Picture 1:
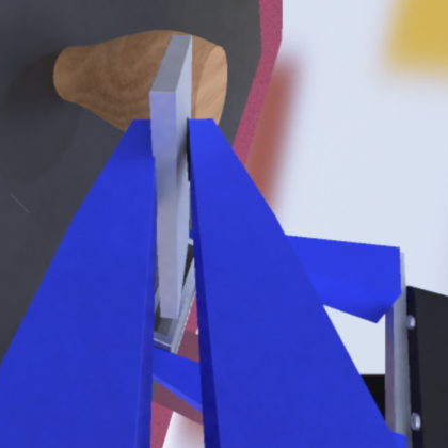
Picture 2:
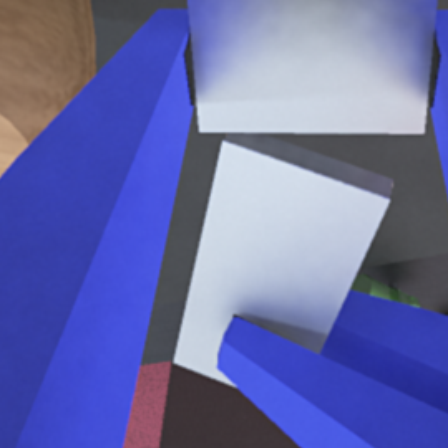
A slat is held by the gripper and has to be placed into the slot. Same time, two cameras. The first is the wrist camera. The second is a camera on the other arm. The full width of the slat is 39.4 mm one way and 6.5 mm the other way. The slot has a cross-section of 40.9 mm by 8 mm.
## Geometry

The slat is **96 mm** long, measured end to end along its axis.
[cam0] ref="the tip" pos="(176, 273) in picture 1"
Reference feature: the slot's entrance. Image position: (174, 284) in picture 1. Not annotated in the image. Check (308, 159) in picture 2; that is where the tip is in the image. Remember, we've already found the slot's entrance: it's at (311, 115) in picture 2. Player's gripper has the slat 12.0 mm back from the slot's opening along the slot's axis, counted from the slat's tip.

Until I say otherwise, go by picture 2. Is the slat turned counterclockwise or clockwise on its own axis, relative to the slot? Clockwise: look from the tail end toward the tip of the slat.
Counterclockwise

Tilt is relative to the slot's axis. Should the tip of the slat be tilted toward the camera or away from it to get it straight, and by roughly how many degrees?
Away from the camera, 7°
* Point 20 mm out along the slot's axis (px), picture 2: (311, 187)

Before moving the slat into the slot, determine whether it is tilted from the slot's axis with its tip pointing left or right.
Right

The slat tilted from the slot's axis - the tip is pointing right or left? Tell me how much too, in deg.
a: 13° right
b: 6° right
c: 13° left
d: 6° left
a
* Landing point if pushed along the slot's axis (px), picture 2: (308, 115)

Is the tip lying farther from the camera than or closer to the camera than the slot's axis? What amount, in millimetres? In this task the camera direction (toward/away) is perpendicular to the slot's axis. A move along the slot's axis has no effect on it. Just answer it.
0.0 mm

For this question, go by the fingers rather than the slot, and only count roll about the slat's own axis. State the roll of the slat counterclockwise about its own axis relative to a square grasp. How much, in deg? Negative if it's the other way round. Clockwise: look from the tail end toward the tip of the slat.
-8
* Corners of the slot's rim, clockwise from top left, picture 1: (181, 241), (197, 246), (167, 336), (148, 328)
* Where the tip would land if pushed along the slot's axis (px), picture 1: (175, 283)
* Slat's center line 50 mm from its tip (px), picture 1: (175, 183)
